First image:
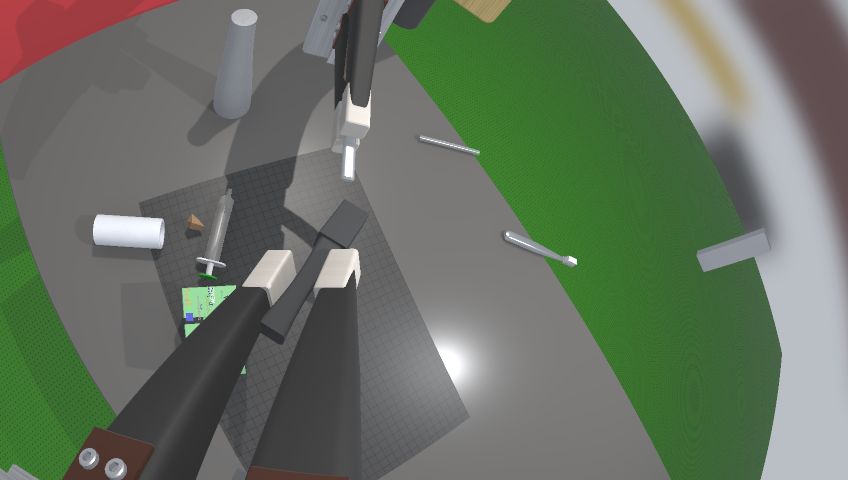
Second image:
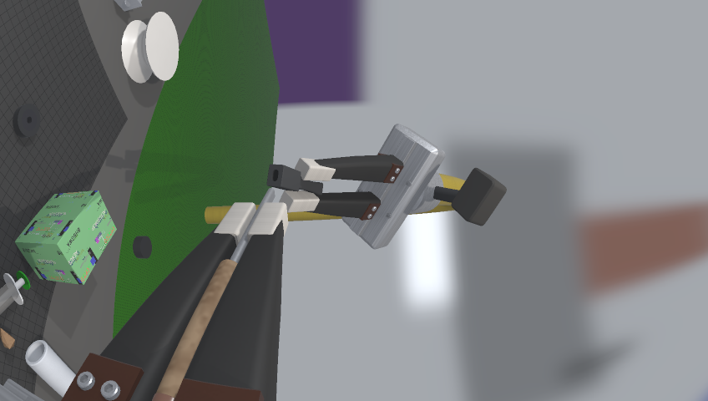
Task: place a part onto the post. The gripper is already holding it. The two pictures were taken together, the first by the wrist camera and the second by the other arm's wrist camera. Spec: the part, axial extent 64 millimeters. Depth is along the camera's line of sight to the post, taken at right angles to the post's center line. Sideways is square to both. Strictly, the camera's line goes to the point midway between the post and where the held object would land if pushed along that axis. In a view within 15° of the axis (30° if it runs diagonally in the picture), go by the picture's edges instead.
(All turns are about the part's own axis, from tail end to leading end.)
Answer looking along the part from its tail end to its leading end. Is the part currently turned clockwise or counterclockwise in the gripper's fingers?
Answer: Clockwise

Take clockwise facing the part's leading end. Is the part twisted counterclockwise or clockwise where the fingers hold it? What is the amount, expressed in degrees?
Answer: Counterclockwise, 28.7°
